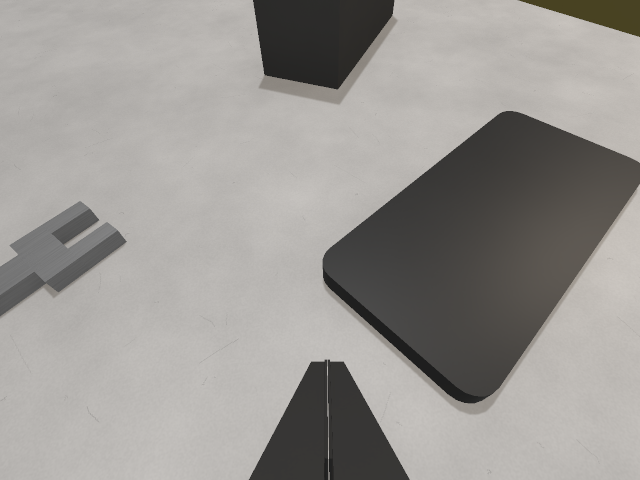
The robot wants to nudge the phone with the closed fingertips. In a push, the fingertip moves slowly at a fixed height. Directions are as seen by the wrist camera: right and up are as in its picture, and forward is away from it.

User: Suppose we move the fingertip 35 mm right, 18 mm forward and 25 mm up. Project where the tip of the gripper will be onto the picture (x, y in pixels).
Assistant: (419, 288)

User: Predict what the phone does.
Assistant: It slides along with almost no turn.

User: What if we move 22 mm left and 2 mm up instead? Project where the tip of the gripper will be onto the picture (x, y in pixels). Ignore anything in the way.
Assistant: (258, 368)
